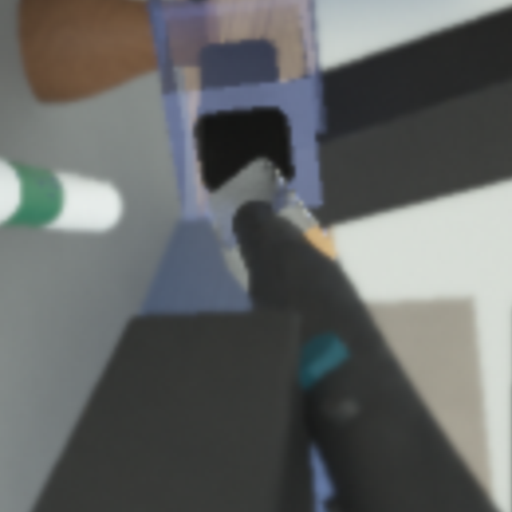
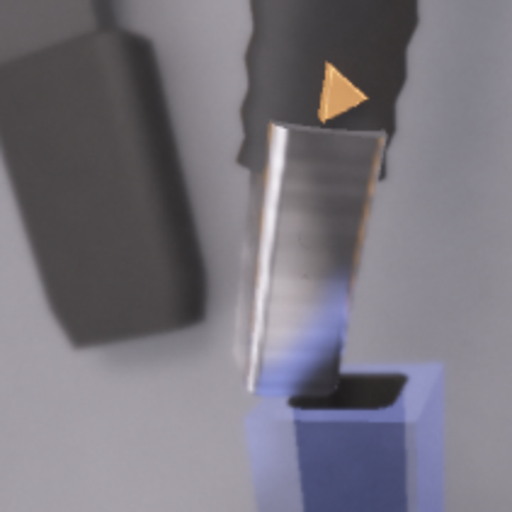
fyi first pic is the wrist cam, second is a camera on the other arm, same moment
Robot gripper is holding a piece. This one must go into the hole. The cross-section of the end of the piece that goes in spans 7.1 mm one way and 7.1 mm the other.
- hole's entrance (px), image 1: (244, 151)
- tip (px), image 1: (256, 208)
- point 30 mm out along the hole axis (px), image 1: (257, 366)
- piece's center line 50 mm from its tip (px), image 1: (377, 438)
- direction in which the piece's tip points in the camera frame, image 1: [-0.17, -0.34, 0.92]
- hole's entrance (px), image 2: (348, 389)
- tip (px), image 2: (283, 372)
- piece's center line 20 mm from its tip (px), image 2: (327, 68)
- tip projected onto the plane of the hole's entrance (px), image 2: (285, 391)
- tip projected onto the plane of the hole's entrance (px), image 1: (255, 200)

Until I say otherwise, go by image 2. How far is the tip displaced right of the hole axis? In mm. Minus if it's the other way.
-4.8

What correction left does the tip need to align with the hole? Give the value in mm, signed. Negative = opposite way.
-4.8

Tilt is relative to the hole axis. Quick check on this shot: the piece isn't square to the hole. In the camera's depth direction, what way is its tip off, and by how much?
Away from the camera, 12°

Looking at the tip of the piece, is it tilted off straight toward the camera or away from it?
Away

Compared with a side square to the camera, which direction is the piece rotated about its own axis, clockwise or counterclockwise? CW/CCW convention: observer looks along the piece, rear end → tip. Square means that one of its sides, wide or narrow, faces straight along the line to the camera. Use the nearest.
counterclockwise

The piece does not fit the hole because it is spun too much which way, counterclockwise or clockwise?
counterclockwise

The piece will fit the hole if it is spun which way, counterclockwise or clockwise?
clockwise

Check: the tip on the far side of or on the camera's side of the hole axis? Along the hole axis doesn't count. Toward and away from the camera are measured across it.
far side

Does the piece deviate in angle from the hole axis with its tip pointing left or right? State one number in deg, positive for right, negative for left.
-14

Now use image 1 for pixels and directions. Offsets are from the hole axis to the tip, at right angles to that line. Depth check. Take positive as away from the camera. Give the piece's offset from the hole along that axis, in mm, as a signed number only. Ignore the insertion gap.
+4.9
